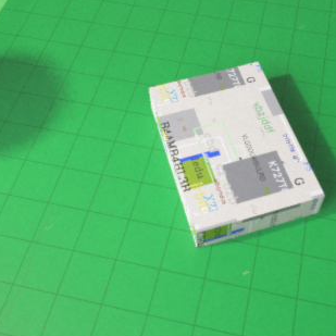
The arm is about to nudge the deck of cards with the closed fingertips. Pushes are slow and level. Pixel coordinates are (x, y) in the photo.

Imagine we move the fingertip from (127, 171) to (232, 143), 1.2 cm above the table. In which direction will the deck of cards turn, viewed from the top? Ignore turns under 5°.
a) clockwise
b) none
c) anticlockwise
b
